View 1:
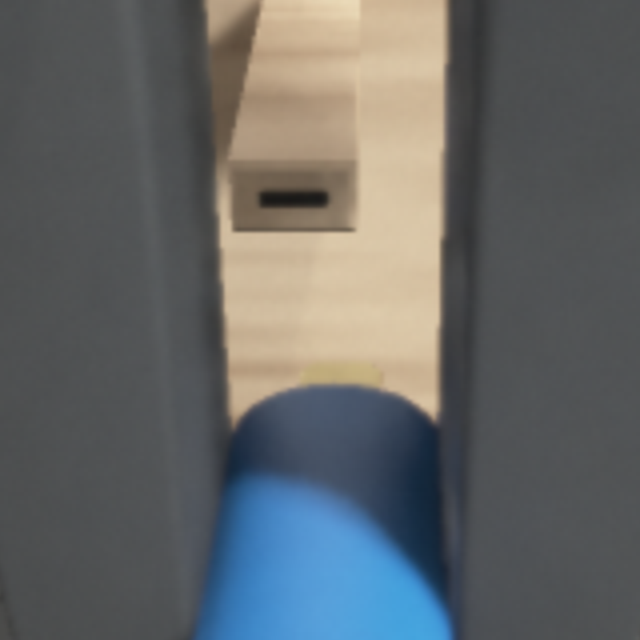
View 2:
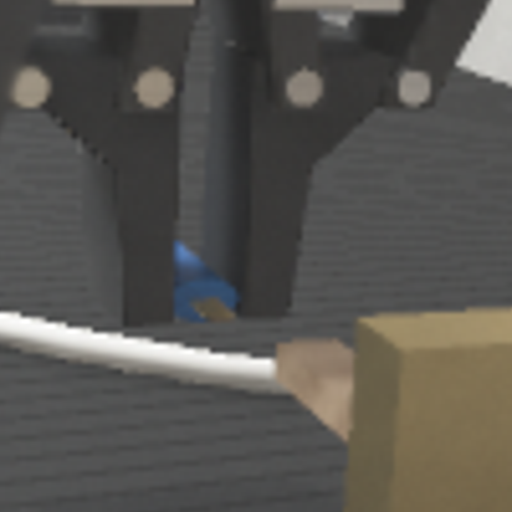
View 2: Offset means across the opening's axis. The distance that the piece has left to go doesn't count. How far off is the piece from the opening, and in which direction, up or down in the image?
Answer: 0.8 mm down

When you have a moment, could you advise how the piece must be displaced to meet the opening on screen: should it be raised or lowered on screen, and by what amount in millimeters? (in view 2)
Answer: Raised, 0.8 mm

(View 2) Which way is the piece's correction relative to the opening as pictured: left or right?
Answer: Right
